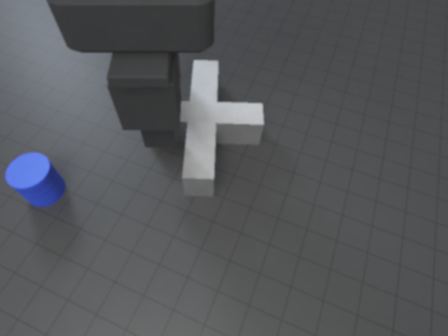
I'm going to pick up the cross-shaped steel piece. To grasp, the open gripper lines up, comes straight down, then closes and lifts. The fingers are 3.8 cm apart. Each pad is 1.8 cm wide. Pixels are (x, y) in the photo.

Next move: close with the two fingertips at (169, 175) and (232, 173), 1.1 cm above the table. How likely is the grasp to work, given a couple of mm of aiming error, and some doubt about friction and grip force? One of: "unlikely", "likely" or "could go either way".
likely
